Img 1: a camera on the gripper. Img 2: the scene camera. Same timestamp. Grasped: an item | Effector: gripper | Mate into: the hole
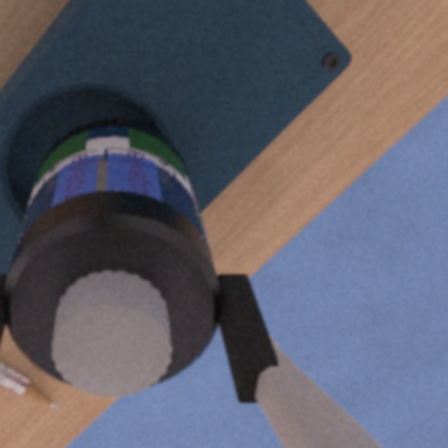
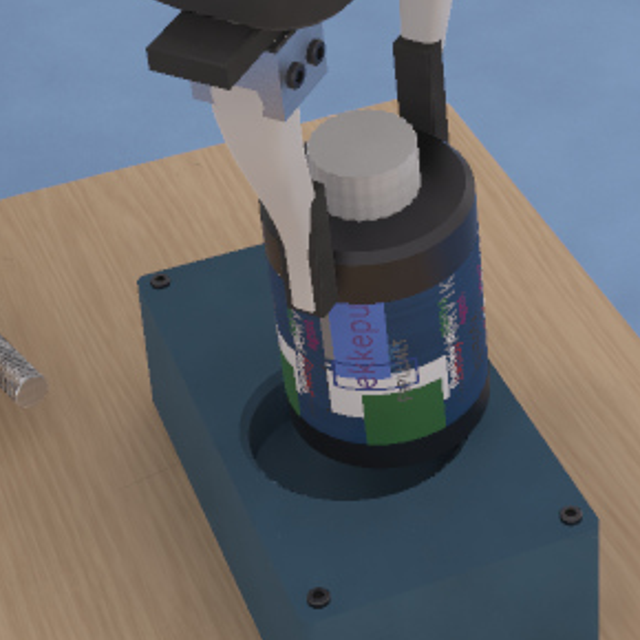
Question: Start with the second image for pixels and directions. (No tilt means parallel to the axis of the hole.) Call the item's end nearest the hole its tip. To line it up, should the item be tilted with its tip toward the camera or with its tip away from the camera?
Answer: Tilt it 5° with its tip toward the camera.
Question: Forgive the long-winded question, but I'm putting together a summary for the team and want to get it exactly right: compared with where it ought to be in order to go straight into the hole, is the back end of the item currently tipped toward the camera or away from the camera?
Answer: Toward
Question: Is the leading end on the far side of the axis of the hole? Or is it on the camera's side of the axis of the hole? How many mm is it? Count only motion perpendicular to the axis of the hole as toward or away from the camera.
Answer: 4 mm to the far side
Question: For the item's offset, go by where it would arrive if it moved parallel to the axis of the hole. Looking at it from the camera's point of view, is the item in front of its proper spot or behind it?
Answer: behind
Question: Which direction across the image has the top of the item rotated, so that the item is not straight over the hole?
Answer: Left
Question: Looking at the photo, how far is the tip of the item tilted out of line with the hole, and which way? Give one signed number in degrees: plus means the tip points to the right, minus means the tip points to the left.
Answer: 2°
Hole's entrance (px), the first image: [89, 173]
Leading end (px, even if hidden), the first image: [113, 191]
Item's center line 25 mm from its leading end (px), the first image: [113, 229]
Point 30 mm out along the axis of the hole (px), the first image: [95, 214]
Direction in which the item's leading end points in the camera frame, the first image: [0.00, -0.52, 0.85]
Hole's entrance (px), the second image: [355, 420]
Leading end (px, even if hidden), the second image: [389, 398]
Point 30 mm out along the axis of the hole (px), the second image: [348, 318]
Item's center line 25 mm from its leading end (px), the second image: [381, 321]
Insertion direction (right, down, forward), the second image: [0.03, 0.87, 0.49]
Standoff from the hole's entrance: 3 mm
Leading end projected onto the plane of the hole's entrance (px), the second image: [390, 407]
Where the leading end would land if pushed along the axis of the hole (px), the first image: [112, 188]
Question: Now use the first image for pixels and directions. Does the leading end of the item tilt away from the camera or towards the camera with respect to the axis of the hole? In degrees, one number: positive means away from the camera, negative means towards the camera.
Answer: 0
